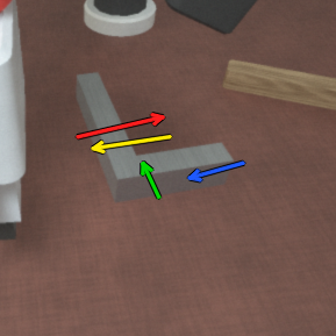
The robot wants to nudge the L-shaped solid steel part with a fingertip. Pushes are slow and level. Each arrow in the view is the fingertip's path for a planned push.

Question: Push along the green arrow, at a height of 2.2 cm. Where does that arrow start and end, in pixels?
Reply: From (158, 197) to (143, 163)

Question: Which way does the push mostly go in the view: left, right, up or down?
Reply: up

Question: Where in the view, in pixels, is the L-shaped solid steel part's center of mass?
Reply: (129, 143)

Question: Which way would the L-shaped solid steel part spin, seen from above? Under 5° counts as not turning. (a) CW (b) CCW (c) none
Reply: c
